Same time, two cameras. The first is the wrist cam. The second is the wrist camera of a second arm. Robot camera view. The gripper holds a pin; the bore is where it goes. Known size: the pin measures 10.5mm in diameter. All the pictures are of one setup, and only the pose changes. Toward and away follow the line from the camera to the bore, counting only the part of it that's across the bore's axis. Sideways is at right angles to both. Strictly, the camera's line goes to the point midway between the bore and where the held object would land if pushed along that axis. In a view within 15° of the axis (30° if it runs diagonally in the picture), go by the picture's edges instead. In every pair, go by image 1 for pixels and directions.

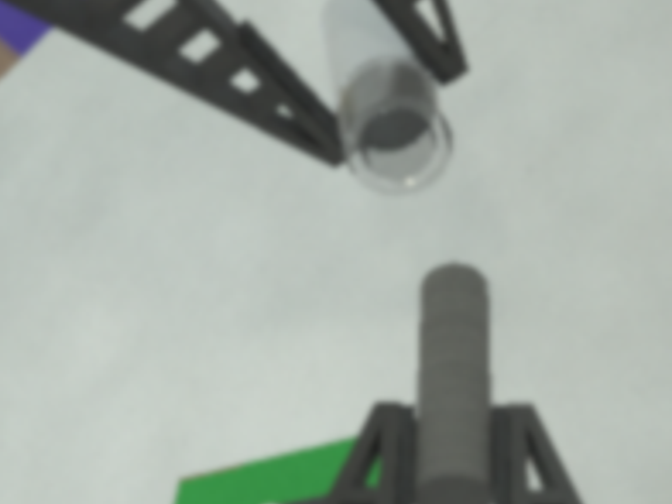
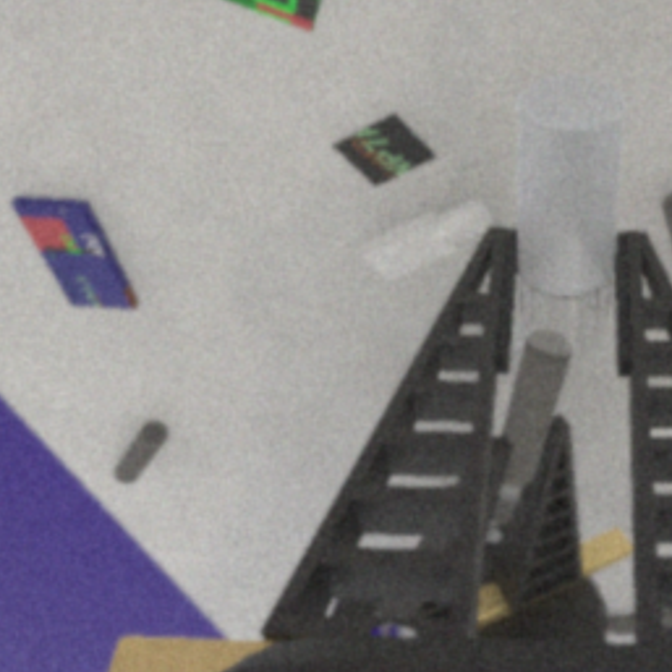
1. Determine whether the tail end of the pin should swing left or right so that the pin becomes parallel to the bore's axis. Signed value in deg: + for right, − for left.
11
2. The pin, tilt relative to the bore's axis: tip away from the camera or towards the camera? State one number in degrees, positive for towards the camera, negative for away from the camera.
3
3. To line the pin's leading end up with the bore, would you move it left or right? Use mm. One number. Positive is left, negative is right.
2.2

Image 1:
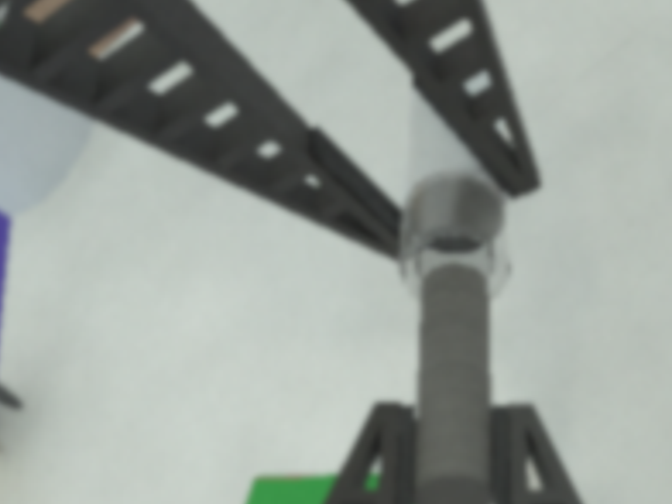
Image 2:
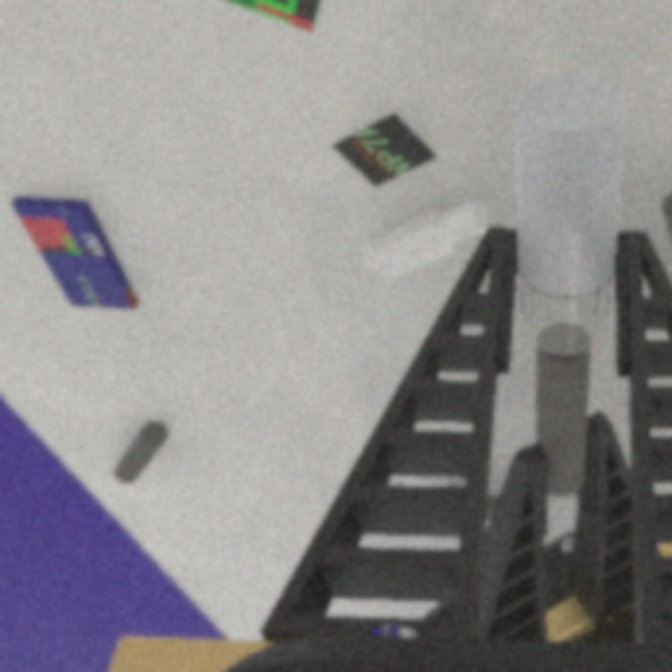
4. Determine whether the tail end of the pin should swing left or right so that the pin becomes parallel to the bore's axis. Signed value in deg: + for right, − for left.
0
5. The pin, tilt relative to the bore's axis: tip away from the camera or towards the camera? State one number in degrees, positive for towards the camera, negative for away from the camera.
0
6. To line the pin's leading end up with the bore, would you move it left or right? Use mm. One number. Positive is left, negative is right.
0.0

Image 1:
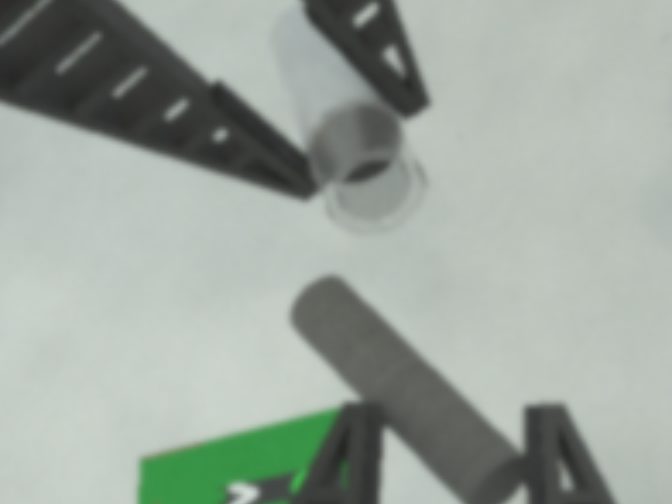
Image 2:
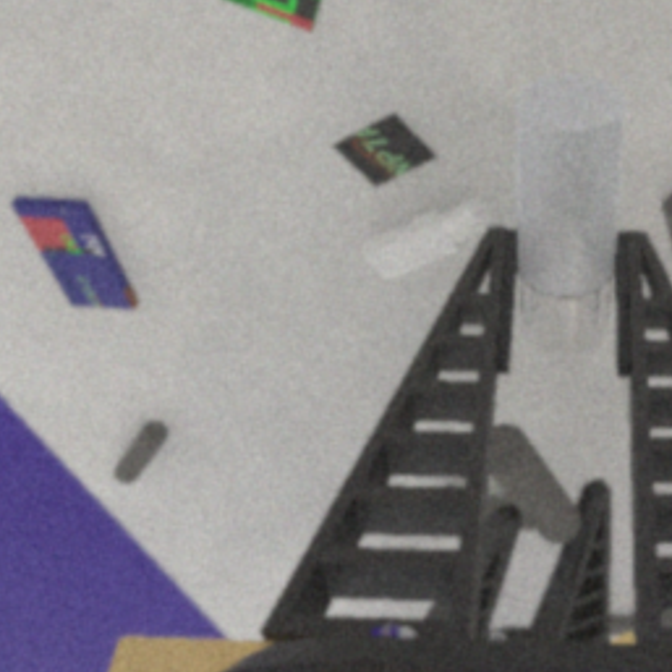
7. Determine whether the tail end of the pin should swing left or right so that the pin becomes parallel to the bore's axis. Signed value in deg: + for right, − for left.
-20
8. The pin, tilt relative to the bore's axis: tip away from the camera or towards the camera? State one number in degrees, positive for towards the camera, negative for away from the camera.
8
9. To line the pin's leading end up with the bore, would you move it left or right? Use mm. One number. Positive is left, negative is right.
-14.4

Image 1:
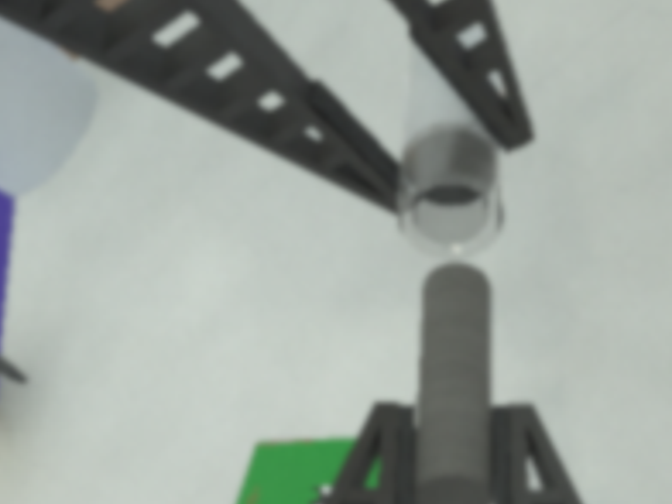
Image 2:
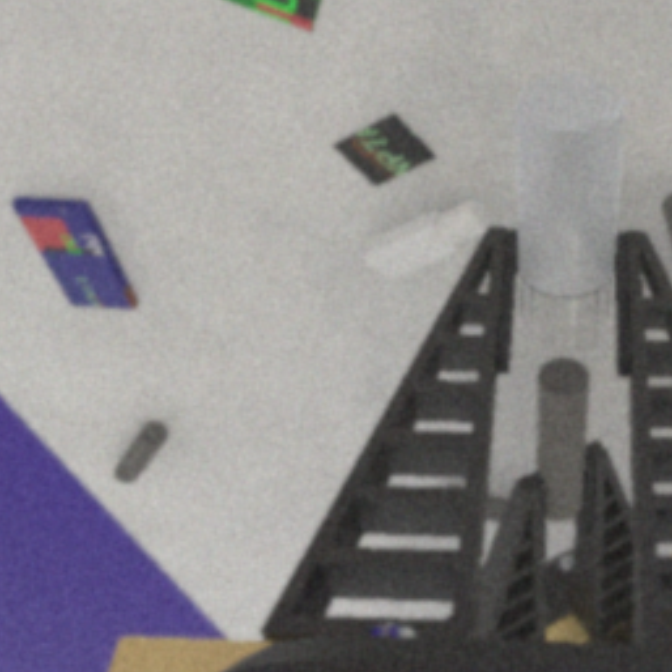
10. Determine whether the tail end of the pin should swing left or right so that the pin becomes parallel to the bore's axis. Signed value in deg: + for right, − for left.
1
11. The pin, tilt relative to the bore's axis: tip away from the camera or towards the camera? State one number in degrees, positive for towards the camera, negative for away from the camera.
0
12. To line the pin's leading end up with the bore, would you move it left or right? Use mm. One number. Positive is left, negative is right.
1.1

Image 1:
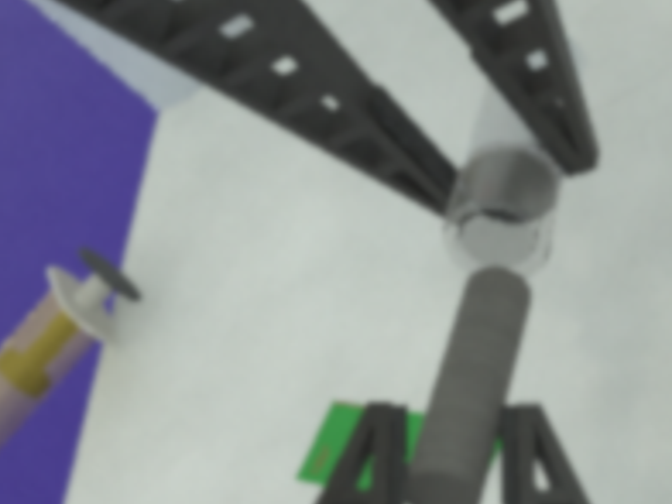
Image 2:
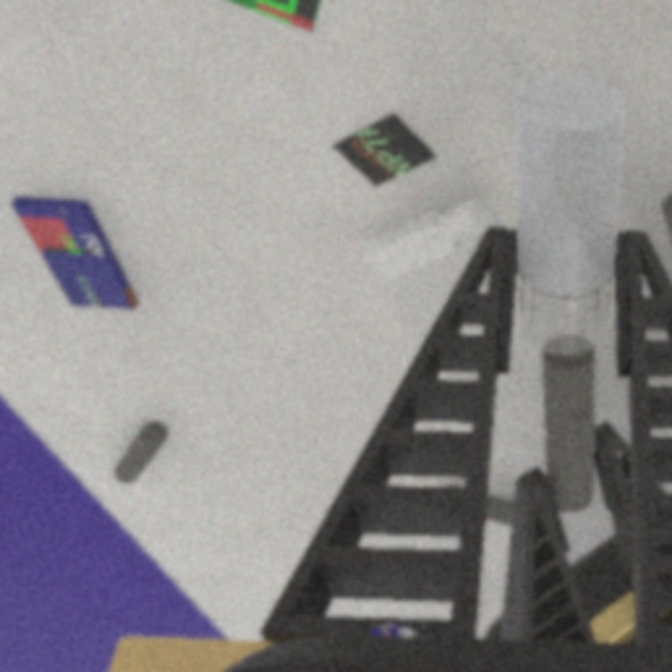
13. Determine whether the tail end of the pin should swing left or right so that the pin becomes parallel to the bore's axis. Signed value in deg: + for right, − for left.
2
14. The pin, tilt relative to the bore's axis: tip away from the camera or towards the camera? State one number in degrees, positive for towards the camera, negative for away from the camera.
-4
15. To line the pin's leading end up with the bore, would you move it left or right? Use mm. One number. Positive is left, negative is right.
2.2

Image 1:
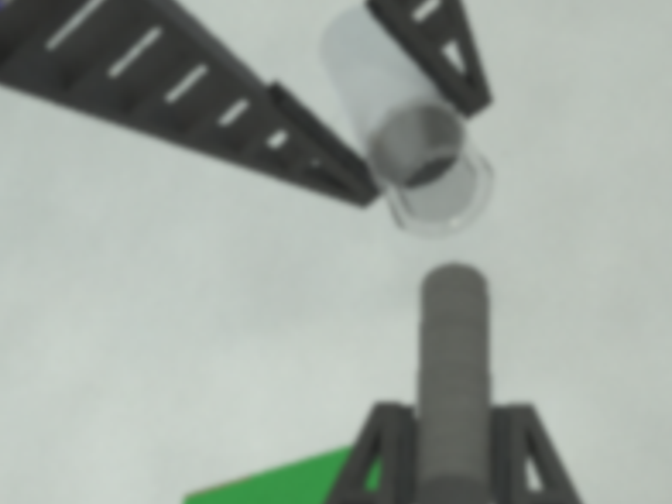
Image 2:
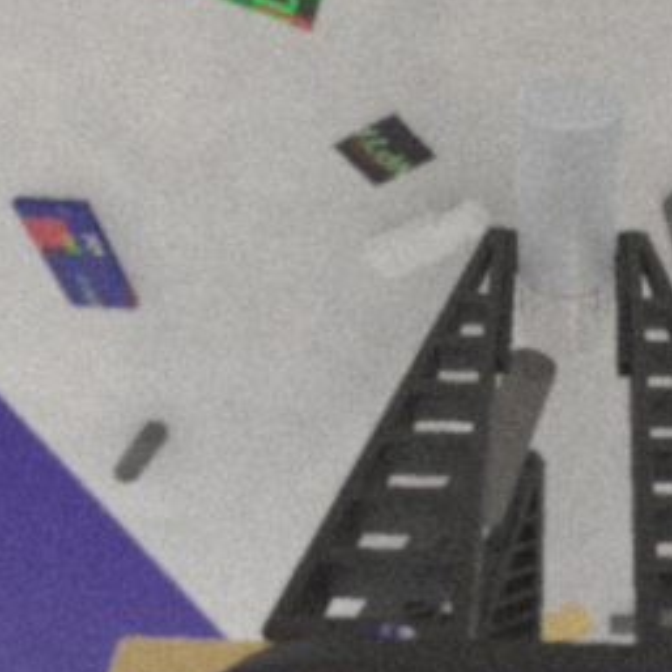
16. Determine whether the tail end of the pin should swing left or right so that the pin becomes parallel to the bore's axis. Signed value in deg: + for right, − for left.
17
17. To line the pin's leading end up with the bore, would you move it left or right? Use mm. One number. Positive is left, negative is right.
-5.2
